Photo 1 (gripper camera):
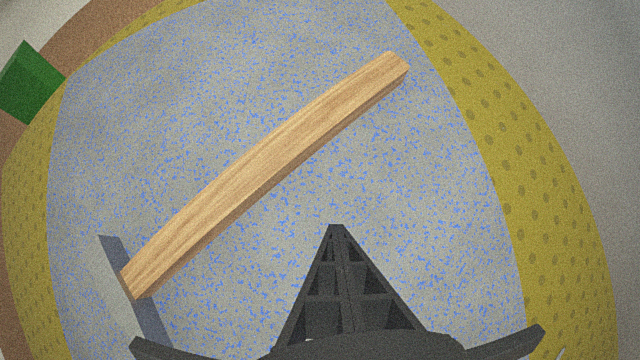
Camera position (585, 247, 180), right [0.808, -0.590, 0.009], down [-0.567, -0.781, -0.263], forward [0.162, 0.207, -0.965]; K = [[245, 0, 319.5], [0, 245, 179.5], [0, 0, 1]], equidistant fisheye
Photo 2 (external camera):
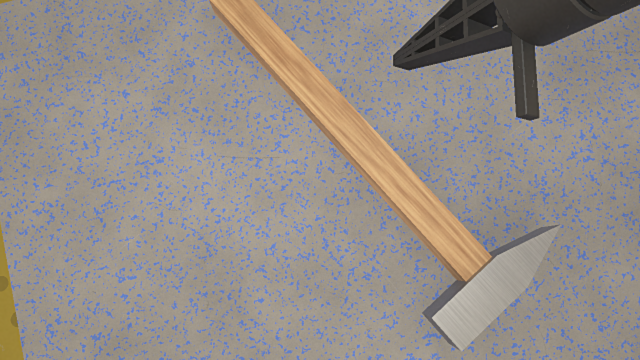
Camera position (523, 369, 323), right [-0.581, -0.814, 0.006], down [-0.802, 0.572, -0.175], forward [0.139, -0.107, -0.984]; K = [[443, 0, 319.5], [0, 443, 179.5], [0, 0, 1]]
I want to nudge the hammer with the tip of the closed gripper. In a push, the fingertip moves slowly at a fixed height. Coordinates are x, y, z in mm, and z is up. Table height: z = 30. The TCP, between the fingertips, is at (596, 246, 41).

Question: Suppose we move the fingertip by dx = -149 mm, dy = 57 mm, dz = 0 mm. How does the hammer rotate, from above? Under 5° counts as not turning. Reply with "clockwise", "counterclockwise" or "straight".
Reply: counterclockwise

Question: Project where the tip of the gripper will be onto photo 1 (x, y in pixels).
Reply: (118, 278)

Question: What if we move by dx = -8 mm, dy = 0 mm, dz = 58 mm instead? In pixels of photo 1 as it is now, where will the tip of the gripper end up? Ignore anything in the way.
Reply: (327, 242)

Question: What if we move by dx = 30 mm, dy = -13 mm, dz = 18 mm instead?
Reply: (398, 217)
